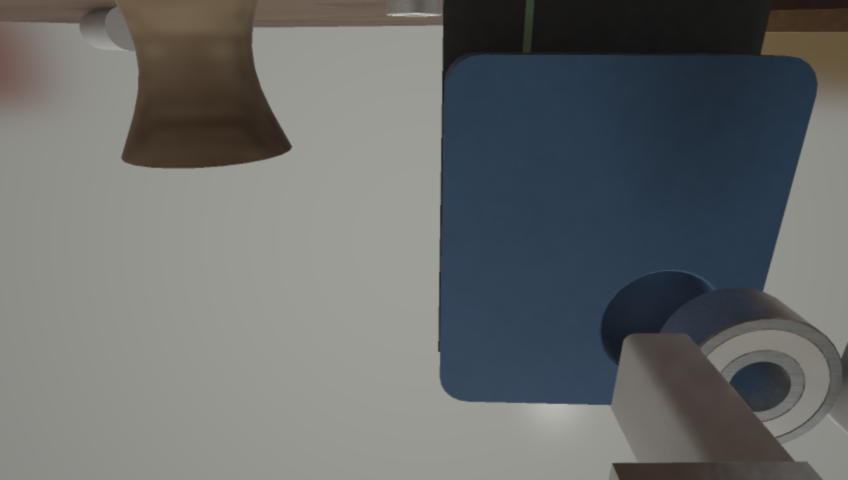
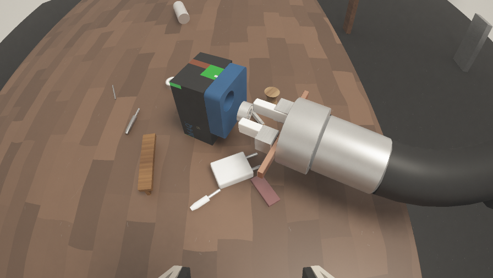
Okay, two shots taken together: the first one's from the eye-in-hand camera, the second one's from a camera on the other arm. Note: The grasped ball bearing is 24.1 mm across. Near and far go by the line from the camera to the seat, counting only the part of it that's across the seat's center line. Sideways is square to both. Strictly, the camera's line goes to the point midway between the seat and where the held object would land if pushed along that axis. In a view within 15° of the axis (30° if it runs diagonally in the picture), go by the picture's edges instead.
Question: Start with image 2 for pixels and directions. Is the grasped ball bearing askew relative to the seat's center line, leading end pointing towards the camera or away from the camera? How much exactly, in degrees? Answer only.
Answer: towards, 4°
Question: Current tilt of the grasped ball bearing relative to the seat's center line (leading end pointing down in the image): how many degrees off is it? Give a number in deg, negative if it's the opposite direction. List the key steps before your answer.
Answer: Leading end at [241, 111]
10 mm back along its center line: [249, 113]
If it were straight, that would be at [248, 113]
The difference has a component of 0.1 px up in the image
At about 0.89 px/mm, that's 0.1 / 0.89 = 0.1 mm
Its tail end leans asin(0.1 / 10) = 1° that way, so its leading end points down in the image
Final answer: 1
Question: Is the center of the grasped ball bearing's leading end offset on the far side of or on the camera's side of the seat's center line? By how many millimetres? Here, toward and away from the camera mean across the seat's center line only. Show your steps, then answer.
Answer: Image 2: leading end at [241, 111], seat at [229, 101]
Image 1: leading end at [726, 350], seat at [661, 325]
Let g be the gap along the axis, d the offset away from image 2's camera, and s the offset downward in image 2
s ≈ 6.0 mm
In image 2 it looks 16.5 mm out along the axis: 0.93 g + 0.38 d = 16.5
In image 1 it looks 9.1 mm out along the axis: 0.61 g - 0.79 d = 9.1
Solving: g = 17.1 mm, d = 1.7 mm
Final answer: far side, 1.7 mm
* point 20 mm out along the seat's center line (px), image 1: [707, 385]
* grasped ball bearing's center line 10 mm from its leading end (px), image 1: [756, 384]
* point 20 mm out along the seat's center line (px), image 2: [244, 106]
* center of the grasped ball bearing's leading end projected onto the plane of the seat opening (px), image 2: [227, 106]
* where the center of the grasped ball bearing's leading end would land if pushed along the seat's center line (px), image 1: [683, 303]
